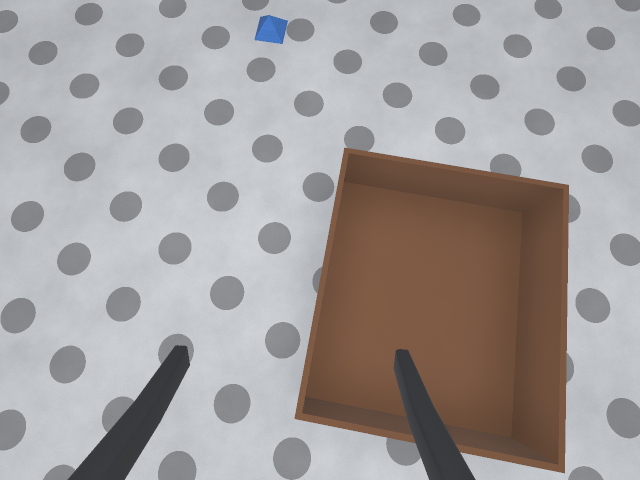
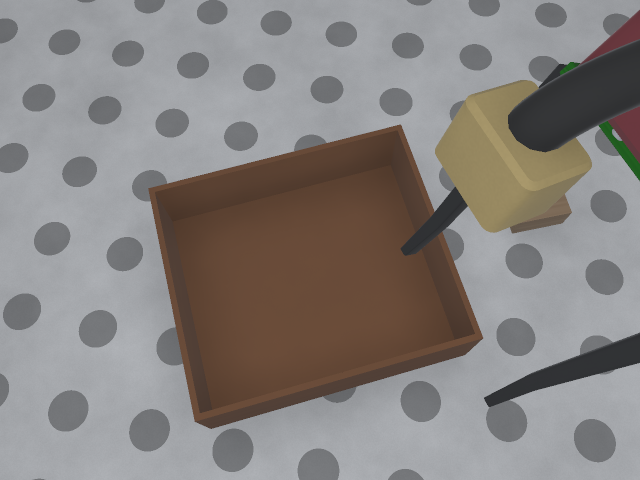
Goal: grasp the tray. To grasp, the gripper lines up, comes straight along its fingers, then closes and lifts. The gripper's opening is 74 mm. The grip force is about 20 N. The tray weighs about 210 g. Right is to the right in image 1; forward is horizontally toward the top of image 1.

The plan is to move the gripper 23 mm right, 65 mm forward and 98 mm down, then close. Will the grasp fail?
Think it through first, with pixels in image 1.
Open fingertips: (283, 242) and (393, 244)
Their height above the table: 59 mm
Way in: clear.
Between the pads: nothing. They close 1 mm short of it.
Answer: Yes

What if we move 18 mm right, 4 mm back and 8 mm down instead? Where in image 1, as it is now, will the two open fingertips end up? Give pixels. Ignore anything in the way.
(242, 365) and (438, 369)

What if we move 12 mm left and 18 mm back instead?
(148, 410) and (361, 414)
